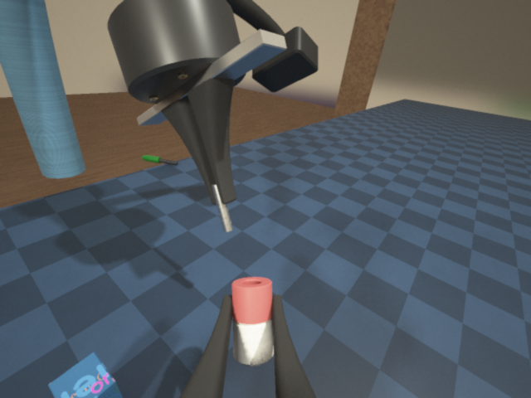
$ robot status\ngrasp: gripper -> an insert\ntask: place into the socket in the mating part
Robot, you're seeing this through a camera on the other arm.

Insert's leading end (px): [228, 230]
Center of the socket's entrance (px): [251, 281]
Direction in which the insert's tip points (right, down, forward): [0.22, 0.96, 0.18]
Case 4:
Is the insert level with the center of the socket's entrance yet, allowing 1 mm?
No
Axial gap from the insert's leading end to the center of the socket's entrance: 20.3 mm
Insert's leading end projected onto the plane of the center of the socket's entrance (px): [229, 261]
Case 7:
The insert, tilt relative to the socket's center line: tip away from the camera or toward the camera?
Away
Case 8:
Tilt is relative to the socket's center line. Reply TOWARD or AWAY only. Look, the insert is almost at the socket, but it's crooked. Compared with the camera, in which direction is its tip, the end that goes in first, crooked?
AWAY
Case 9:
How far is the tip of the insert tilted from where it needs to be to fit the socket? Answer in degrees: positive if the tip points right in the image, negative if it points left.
+13°
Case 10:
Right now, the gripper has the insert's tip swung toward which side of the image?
Right
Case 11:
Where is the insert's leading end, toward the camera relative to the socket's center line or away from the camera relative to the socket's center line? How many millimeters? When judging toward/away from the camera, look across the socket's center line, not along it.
52.2 mm away
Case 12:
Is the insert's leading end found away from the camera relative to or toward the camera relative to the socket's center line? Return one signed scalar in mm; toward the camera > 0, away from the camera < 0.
-52.2
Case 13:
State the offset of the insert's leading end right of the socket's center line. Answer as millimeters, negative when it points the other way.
-11.8
